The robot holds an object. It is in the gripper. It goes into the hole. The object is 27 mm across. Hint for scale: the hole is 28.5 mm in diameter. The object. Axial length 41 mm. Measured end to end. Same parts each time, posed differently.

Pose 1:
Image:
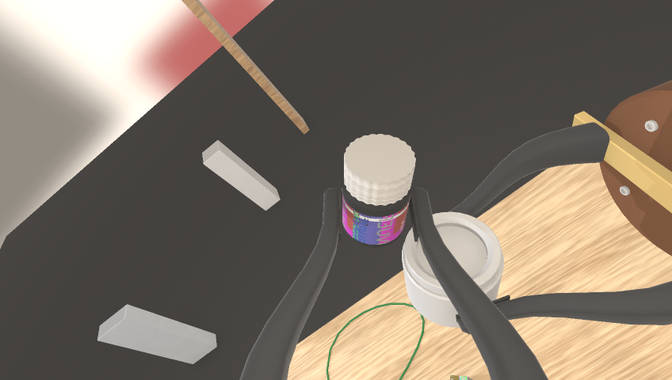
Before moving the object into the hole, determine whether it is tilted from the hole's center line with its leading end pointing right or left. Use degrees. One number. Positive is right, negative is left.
-11.7

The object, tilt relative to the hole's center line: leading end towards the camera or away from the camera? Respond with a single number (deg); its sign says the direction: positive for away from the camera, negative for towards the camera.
1.4

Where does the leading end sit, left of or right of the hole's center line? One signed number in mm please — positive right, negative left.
-31.6

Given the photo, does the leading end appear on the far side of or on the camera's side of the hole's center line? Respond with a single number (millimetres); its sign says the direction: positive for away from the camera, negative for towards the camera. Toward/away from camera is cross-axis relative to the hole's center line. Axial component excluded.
12.3

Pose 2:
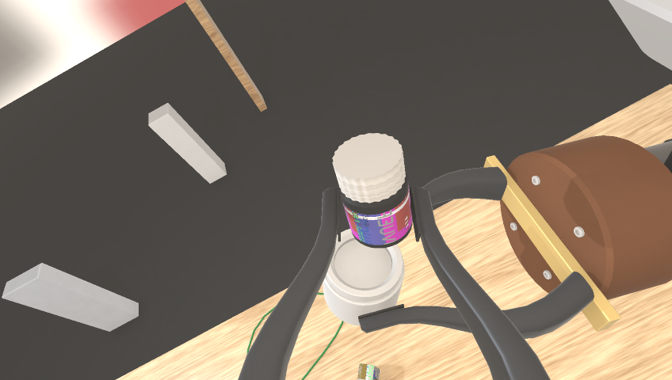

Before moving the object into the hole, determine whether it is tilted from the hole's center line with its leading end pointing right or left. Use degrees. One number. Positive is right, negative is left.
12.3

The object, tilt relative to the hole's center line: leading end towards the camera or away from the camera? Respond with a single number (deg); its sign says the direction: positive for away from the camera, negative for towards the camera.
-2.8

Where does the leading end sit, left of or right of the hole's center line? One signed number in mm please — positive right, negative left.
6.6

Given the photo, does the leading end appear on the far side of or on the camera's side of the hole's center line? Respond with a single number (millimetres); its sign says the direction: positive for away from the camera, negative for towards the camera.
4.3
